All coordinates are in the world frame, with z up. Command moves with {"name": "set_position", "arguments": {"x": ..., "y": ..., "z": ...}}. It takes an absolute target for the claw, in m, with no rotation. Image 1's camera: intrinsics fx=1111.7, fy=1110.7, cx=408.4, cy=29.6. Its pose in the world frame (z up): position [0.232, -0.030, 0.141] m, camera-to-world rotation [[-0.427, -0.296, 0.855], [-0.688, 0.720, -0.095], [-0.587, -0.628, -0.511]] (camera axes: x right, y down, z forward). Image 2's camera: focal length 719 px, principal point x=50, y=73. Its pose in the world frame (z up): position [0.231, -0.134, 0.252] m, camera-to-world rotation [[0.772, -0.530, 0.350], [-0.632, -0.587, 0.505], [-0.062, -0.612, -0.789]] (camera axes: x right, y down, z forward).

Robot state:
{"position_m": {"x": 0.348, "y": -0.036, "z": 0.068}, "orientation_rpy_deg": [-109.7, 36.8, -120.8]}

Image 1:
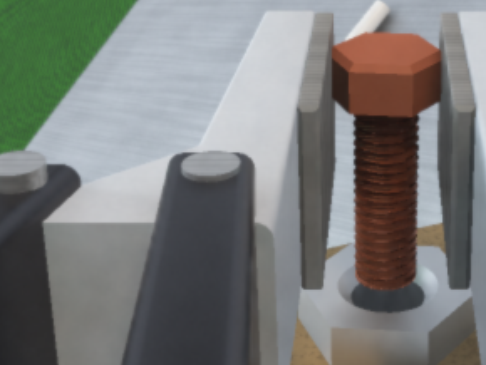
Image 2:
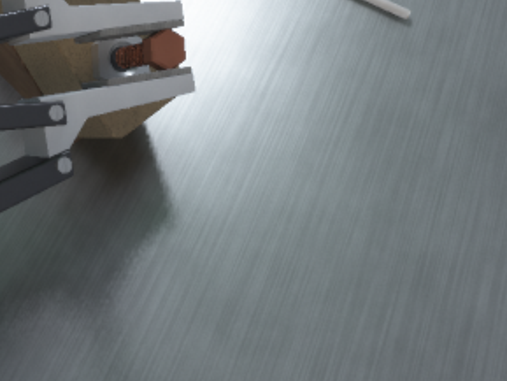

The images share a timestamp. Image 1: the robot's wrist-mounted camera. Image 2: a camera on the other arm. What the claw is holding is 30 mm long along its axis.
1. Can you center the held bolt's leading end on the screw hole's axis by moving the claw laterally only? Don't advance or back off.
{"name": "set_position", "arguments": {"x": 0.348, "y": -0.036, "z": 0.068}}
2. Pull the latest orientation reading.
[-109.7, 36.8, -120.8]
